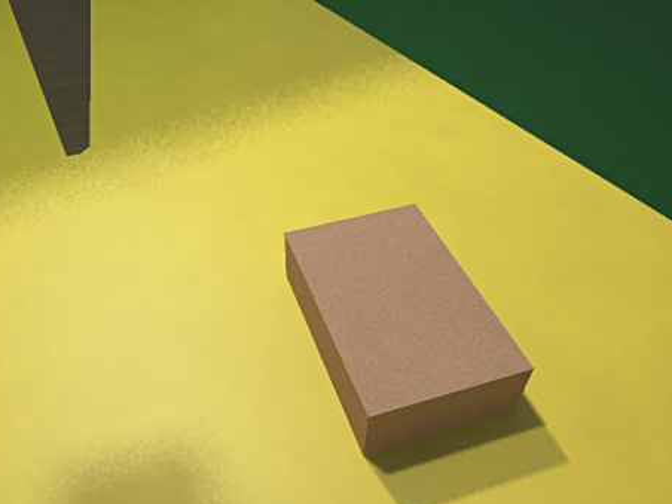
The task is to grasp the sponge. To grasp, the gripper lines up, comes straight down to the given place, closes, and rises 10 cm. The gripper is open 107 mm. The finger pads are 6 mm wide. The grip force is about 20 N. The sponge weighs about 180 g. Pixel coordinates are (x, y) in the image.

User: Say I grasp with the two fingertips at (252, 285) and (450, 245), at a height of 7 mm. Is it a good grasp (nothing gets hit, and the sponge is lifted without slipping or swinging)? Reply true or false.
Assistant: true
